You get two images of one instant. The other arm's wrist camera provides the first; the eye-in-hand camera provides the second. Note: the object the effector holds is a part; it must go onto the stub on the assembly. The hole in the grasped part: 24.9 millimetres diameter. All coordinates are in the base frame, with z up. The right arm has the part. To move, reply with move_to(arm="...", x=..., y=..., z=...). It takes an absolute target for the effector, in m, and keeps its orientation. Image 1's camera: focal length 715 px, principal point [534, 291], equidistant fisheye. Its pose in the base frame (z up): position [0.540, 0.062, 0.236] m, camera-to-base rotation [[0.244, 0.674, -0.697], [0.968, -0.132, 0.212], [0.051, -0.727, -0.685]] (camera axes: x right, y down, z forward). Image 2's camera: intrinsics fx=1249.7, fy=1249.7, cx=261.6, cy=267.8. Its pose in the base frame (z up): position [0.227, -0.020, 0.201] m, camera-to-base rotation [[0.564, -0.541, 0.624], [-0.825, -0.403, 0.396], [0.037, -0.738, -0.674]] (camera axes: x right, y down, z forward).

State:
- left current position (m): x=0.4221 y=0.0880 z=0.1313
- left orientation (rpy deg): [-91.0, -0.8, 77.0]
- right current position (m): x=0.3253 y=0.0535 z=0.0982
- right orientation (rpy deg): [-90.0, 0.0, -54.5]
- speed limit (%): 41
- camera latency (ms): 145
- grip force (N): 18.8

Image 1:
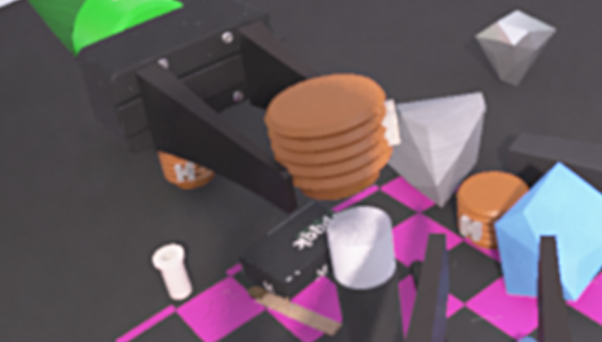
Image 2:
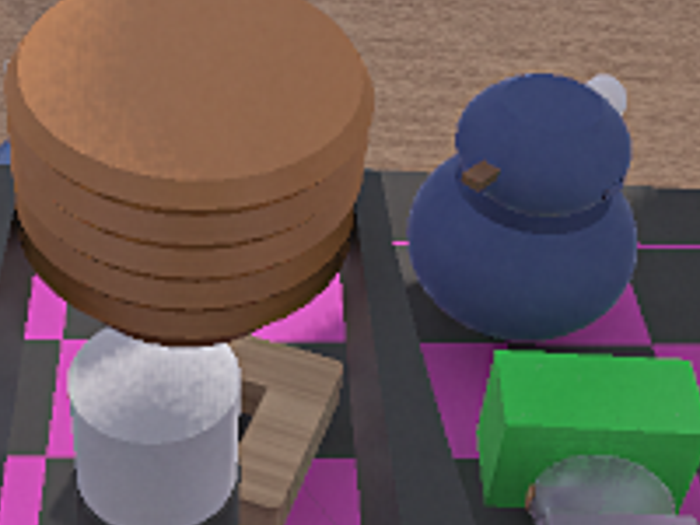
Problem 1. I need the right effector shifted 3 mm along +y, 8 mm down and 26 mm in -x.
move_to(arm="right", x=0.2993, y=0.0565, z=0.0902)
